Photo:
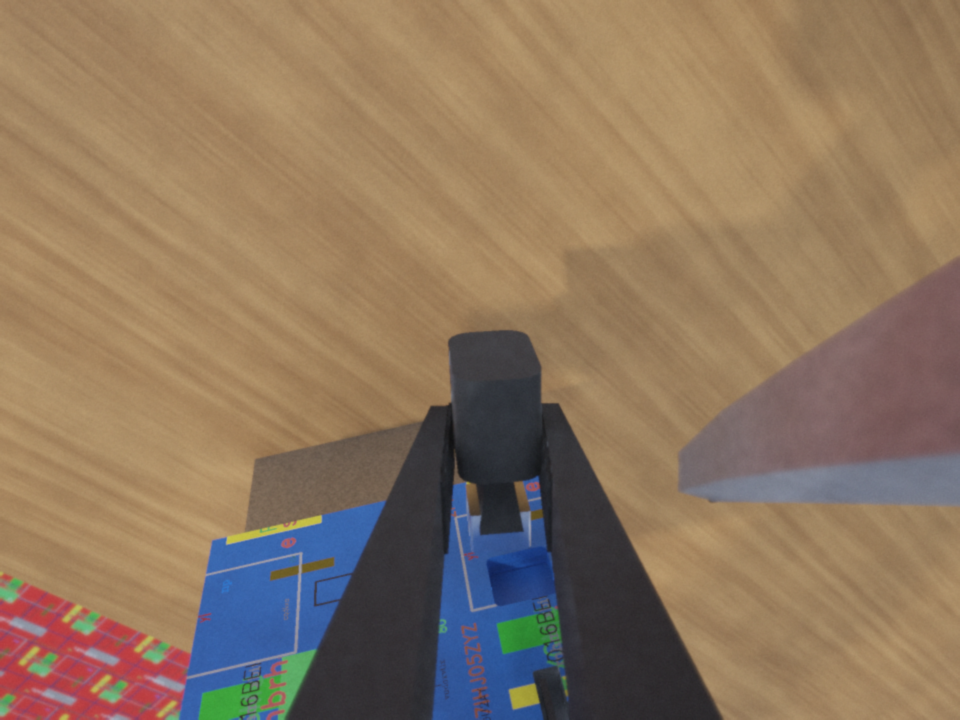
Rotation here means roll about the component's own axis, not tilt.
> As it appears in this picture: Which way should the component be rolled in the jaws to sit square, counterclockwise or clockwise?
clockwise
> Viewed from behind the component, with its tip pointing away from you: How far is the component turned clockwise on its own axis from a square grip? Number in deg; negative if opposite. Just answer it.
-6
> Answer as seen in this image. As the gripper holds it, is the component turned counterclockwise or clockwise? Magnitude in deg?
6° counterclockwise
